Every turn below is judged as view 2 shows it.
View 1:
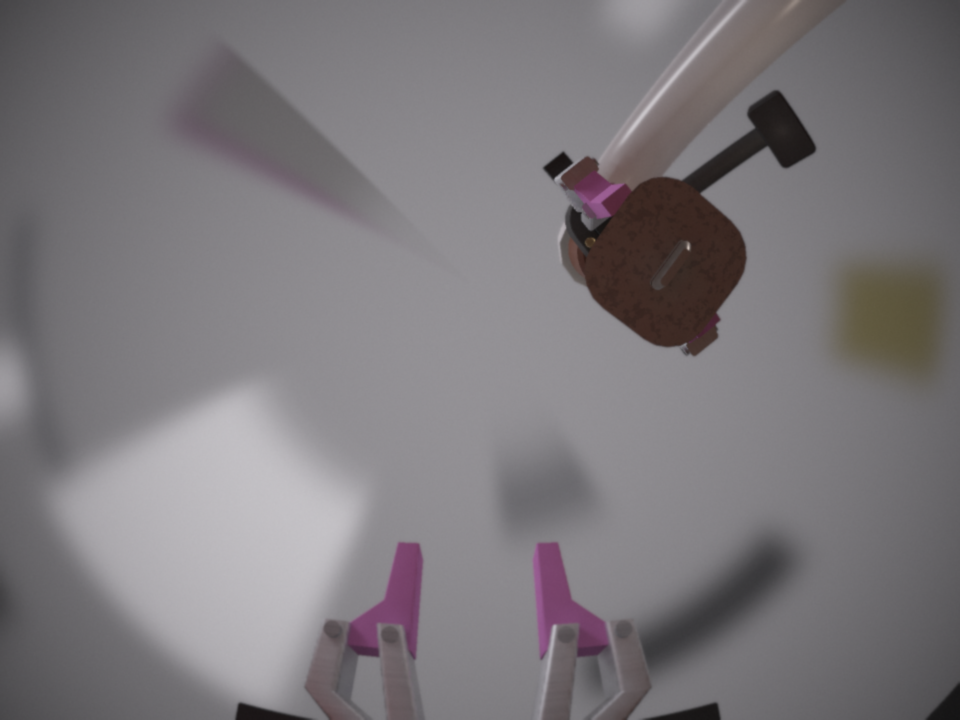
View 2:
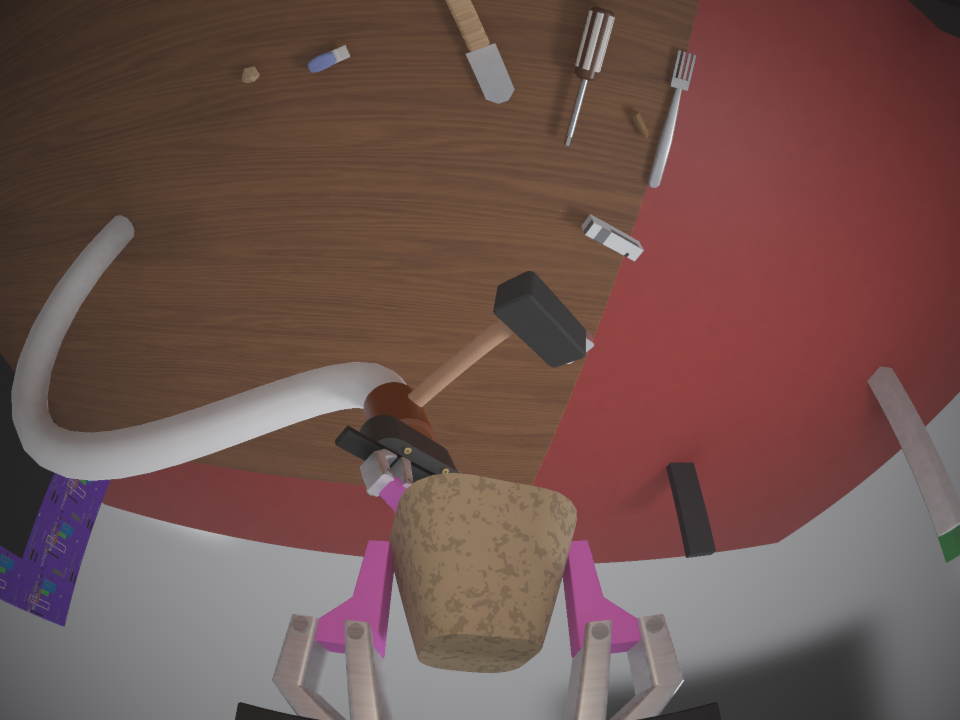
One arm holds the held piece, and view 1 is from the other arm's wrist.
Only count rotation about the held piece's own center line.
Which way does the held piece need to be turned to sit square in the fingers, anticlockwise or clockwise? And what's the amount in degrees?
16° anticlockwise
